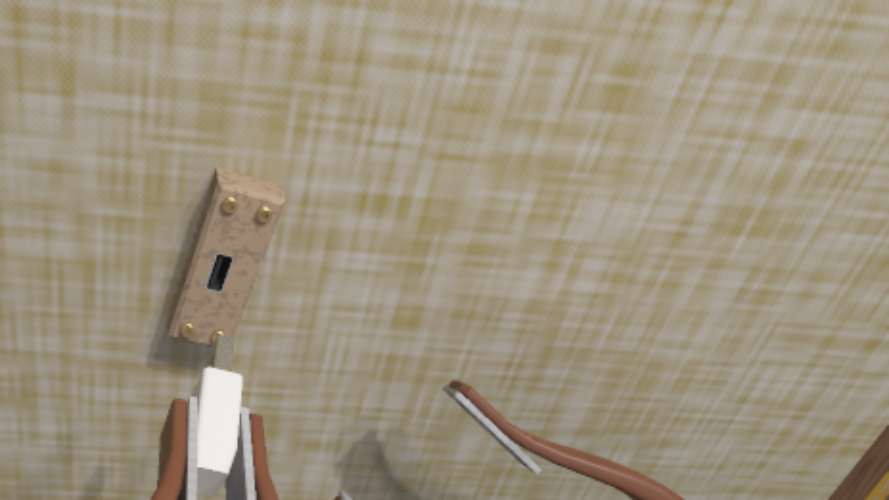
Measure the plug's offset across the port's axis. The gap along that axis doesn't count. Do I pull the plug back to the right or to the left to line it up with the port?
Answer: right
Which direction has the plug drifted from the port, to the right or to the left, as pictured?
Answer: It has drifted to the left.
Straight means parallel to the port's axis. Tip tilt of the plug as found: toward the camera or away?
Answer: As found, the tip is tilted 16° toward the camera.
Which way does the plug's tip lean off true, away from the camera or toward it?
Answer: Toward
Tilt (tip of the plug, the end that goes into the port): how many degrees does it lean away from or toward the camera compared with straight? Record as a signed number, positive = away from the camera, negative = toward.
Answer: -16°
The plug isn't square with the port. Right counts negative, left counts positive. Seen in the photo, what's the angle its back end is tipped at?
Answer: 9°
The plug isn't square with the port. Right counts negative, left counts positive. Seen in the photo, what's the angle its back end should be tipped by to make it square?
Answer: -9°
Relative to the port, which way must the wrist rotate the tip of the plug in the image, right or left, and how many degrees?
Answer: Left, 9 degrees
